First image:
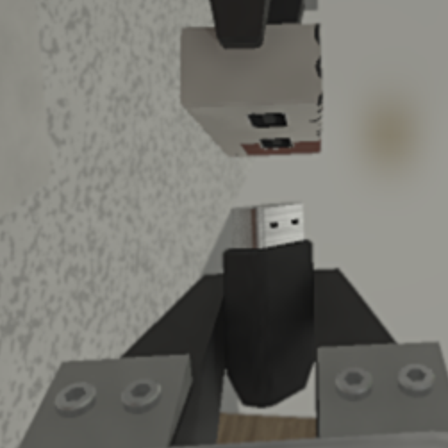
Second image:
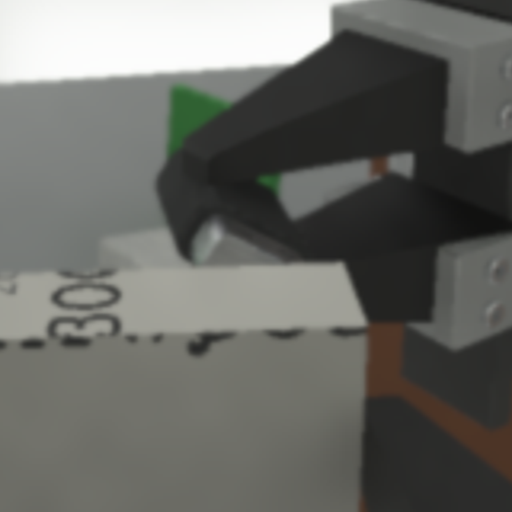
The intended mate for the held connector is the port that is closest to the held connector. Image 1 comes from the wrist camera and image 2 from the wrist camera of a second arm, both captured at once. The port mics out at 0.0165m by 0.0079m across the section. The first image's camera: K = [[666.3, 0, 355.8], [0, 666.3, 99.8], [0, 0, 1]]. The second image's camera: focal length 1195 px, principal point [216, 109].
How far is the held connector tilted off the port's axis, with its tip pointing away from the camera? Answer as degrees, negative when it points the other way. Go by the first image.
-6
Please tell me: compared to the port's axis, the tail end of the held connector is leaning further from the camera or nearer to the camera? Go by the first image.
Further
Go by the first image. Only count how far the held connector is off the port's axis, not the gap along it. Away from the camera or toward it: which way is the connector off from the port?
toward
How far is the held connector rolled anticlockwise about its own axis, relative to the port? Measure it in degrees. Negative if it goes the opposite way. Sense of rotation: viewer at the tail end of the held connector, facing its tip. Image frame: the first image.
+32
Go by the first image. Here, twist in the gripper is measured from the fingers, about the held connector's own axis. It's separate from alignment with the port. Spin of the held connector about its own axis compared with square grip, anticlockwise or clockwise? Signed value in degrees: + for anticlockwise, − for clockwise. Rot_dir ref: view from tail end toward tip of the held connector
+32
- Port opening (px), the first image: [268, 120]
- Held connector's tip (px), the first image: [267, 205]
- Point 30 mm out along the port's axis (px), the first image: [271, 264]
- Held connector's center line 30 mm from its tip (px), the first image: [273, 363]
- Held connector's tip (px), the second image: [257, 278]
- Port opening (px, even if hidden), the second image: [210, 350]
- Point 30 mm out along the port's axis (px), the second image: [195, 245]
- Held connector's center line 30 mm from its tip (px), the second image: [216, 193]
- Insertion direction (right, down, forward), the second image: [0.07, 0.32, -0.94]
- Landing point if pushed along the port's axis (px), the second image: [273, 347]
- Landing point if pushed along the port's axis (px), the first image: [266, 113]
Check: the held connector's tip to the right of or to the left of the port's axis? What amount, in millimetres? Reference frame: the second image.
Right, 7.7 mm
